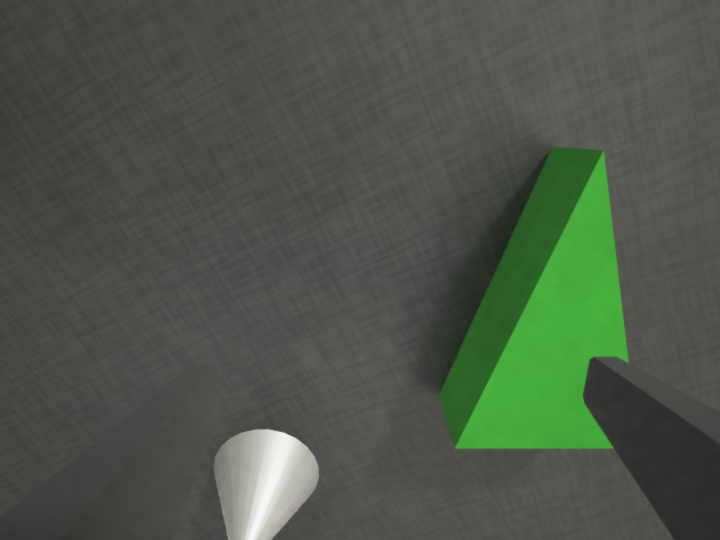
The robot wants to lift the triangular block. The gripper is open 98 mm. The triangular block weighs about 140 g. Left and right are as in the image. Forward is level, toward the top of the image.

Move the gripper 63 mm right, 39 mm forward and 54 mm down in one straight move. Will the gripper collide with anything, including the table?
No

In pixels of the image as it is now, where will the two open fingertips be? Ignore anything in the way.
(429, 206) and (699, 200)
